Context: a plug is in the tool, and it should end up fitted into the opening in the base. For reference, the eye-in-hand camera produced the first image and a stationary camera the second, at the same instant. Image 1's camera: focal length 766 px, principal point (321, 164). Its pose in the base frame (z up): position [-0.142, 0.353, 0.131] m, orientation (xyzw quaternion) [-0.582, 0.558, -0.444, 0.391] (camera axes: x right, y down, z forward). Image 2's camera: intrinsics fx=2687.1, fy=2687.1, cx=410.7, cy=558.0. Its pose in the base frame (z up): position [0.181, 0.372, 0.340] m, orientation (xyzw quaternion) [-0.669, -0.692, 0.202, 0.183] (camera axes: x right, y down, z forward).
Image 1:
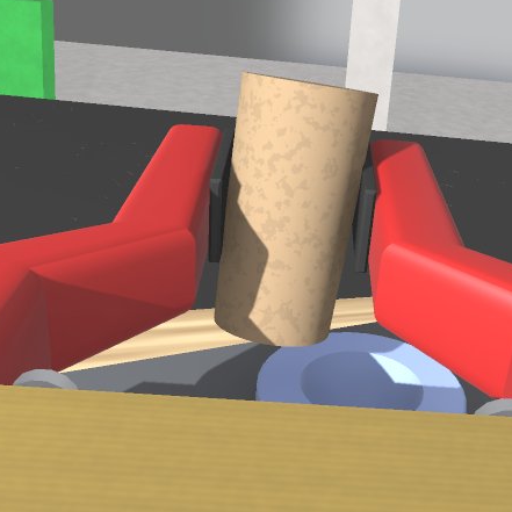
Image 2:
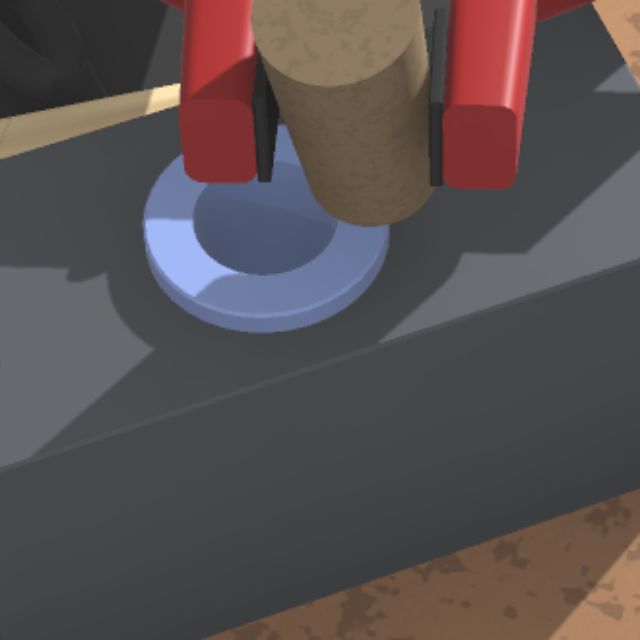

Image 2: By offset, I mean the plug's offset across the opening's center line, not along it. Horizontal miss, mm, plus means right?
14.4 mm
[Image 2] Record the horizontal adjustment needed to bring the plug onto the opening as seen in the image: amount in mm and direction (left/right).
14.4 mm left
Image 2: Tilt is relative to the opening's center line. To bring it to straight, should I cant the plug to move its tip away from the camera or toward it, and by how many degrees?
Tip toward the camera, 10°
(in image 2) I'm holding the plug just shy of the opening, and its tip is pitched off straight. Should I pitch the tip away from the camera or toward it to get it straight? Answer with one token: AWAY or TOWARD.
TOWARD
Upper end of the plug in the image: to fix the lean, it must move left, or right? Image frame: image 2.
right
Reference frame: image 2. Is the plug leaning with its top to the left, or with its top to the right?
Top to the left
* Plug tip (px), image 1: (271, 324)
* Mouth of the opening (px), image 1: (361, 384)
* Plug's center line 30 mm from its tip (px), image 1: (303, 126)
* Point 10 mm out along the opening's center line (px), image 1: (368, 327)
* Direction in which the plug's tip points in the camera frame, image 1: [-0.16, 0.98, 0.12]
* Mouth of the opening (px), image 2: (265, 216)
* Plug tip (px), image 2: (374, 167)
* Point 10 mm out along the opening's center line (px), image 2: (260, 167)
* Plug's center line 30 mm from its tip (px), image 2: (342, 40)
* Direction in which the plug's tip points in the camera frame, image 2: [0.11, 0.36, 0.93]
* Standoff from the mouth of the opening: 9.8 mm
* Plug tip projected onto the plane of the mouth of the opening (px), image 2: (376, 215)
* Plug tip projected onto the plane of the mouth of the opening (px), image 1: (267, 381)
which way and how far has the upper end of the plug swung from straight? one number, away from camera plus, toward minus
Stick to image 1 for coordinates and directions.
+11°
